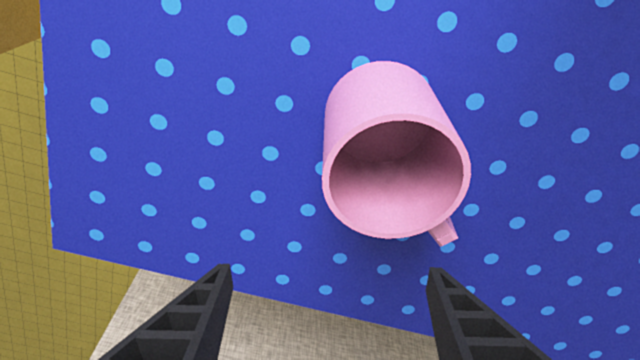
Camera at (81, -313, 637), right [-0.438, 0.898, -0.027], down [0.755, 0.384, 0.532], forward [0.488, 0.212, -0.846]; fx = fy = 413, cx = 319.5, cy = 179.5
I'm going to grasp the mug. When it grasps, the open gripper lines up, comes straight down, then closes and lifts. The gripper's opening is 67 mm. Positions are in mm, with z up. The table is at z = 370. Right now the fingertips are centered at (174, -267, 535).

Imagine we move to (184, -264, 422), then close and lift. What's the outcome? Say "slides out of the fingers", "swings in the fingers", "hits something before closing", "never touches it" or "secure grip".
secure grip

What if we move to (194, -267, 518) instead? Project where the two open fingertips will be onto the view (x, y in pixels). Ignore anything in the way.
(224, 274) and (391, 277)

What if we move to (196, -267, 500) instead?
(231, 249) and (383, 251)
